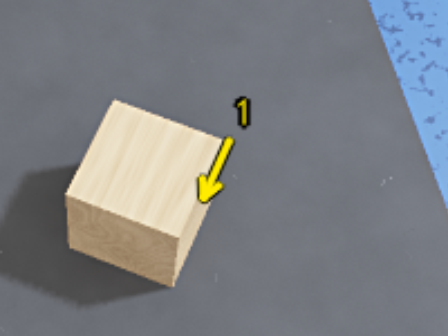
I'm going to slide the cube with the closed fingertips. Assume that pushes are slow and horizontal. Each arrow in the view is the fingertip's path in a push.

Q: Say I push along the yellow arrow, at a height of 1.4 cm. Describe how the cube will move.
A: It slides, and turns clockwise by about 20° (seen from above).
